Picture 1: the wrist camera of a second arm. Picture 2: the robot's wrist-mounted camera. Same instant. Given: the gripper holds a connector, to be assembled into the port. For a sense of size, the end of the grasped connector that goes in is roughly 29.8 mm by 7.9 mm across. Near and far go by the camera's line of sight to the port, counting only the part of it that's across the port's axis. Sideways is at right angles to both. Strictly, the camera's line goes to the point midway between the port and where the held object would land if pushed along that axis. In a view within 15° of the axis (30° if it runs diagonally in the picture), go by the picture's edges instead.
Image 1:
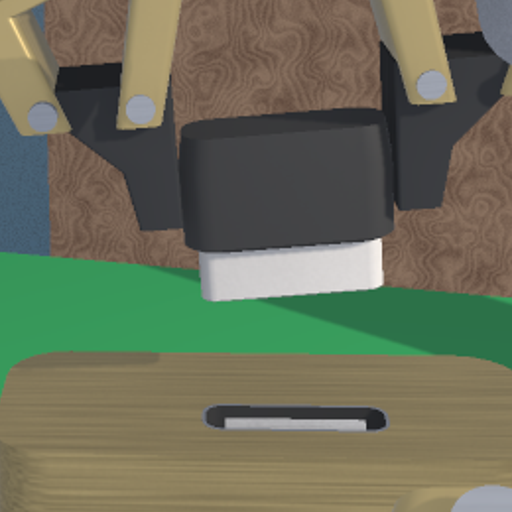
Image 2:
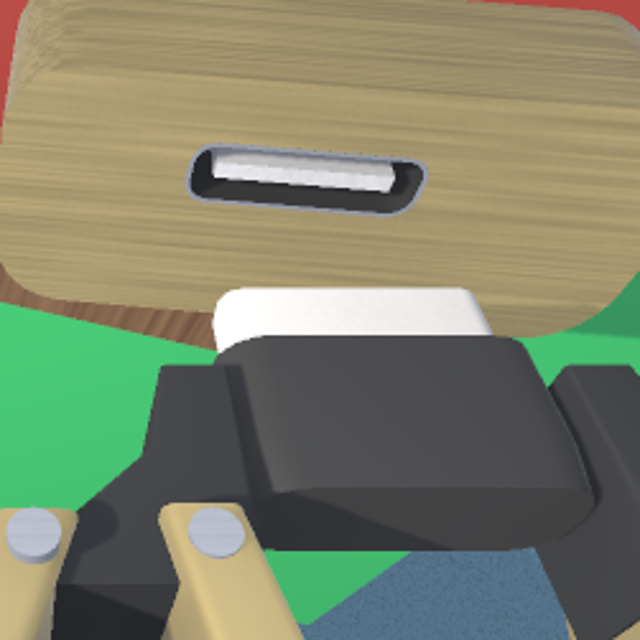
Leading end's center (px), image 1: (291, 287)
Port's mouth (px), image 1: (295, 417)
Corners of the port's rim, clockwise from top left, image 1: (205, 405), (382, 408), (388, 430), (205, 428)
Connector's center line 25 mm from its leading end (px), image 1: (283, 142)
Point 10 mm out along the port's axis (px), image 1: (297, 364)
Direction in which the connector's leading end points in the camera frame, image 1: [0.09, 0.94, 0.33]
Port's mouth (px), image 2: (304, 180)
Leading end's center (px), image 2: (340, 310)
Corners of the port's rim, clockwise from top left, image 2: (198, 144), (431, 164), (404, 215), (185, 196)
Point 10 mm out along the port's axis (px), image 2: (315, 229)
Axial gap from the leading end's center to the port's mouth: 23.5 mm
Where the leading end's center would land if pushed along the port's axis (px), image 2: (311, 187)
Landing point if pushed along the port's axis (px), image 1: (287, 415)

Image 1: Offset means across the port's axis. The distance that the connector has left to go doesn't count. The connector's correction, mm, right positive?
1.3 mm

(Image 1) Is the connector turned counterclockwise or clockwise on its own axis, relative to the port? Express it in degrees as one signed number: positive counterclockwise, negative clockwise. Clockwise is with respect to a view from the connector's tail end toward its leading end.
2

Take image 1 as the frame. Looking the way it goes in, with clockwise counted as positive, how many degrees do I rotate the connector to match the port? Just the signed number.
+2

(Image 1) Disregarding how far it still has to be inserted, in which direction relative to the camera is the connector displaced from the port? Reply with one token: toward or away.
away

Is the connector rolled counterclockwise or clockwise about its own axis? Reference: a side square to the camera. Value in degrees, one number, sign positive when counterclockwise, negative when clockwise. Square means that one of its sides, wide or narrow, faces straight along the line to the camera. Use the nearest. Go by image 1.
4
